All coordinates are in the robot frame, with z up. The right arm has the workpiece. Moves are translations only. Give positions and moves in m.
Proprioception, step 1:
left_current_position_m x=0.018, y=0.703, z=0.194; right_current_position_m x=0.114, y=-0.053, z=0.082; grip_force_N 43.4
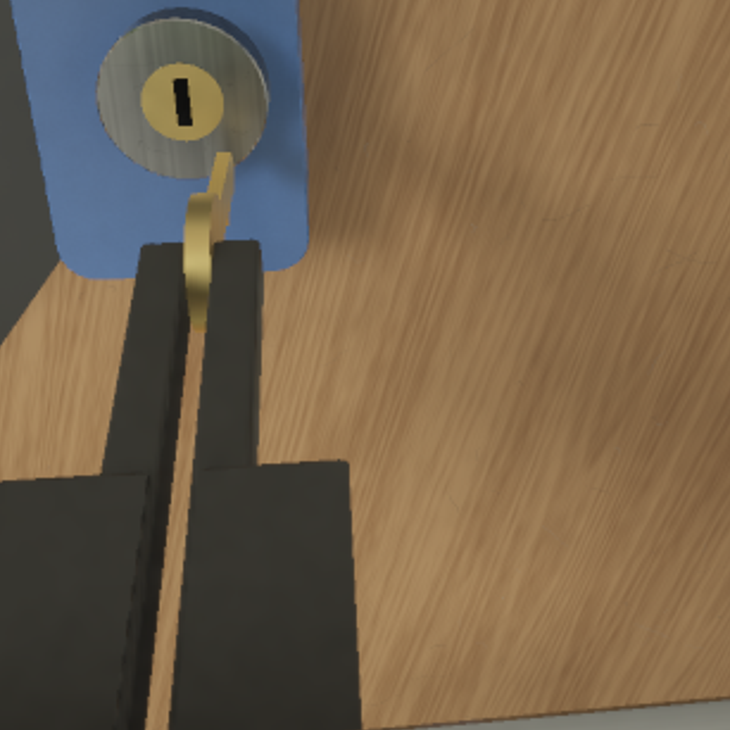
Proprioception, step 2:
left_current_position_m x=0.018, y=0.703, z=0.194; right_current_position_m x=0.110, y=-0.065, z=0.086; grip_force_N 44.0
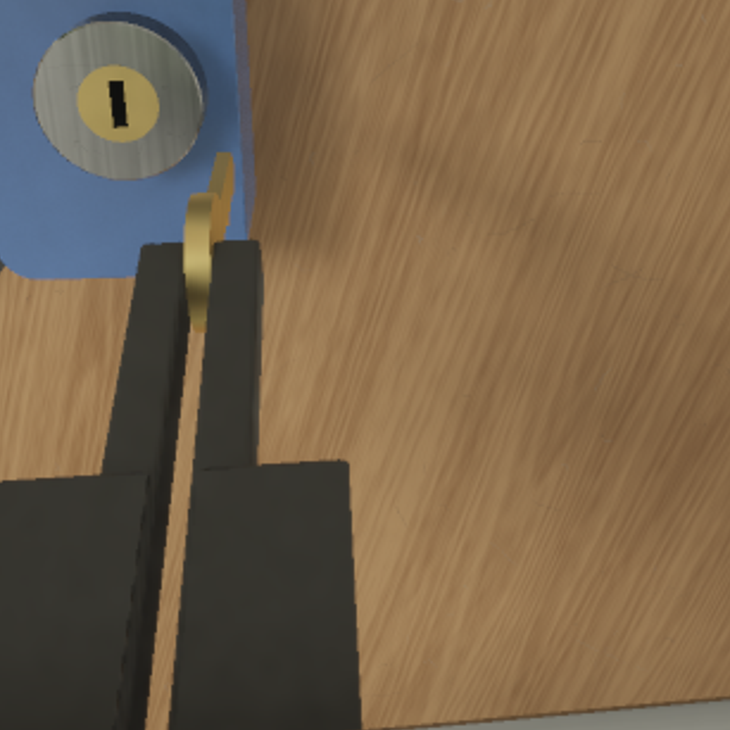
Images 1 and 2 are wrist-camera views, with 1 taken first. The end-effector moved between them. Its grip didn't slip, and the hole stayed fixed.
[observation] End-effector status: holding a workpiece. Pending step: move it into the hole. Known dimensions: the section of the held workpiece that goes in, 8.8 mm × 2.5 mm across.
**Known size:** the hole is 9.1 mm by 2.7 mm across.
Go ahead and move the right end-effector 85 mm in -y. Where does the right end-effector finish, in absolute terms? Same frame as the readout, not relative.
x=0.110, y=-0.150, z=0.086
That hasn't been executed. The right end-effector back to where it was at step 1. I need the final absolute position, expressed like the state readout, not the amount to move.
x=0.114, y=-0.053, z=0.082
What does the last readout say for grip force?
44.0 N
